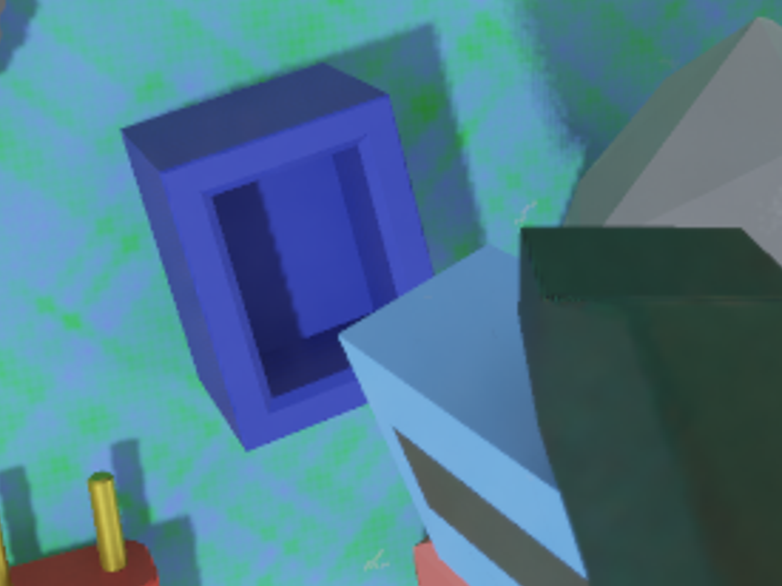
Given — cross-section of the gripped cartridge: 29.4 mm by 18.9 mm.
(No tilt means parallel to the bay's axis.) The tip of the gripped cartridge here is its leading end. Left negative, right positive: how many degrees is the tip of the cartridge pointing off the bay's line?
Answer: -5°
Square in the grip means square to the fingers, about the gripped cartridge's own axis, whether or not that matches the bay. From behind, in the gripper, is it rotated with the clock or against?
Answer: against
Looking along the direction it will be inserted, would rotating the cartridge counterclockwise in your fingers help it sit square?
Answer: No
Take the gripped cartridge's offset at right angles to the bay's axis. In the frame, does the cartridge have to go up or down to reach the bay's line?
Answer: It has to go down in the frame.
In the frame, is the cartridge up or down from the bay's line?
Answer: It's up from the line in the frame.
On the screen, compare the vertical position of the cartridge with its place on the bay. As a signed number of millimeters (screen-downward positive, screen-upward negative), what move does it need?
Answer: +6.9 mm
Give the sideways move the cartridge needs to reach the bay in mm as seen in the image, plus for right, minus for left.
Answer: +5.5 mm
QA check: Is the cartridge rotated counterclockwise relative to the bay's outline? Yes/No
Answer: Yes
